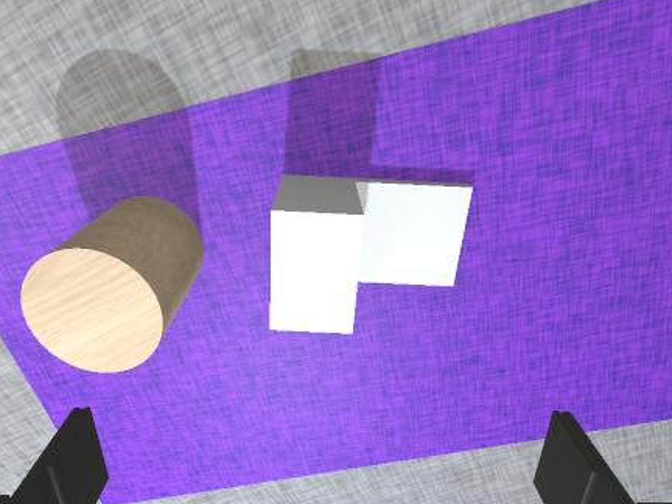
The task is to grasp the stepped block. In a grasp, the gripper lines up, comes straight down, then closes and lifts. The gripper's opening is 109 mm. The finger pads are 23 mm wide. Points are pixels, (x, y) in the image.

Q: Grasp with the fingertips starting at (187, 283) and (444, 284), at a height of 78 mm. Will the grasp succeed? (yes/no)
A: no
